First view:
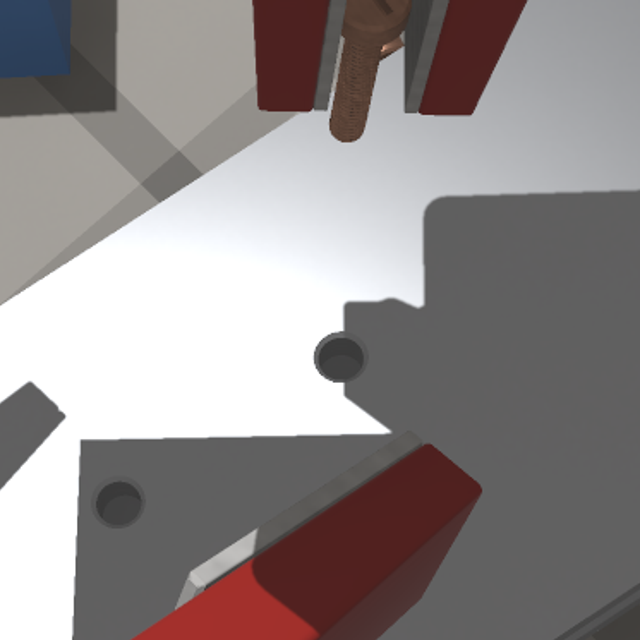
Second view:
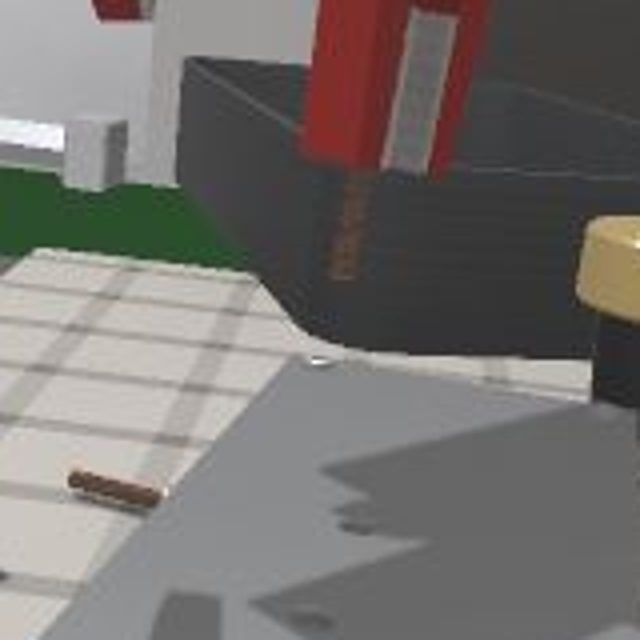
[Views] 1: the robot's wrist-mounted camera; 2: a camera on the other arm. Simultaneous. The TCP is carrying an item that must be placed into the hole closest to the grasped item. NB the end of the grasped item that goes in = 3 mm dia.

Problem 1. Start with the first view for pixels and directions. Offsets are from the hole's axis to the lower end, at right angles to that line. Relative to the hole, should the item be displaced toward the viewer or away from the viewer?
Toward the viewer

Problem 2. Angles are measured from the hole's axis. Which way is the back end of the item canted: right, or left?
It's canted right.

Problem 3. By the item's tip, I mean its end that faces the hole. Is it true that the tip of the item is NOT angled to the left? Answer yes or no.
no
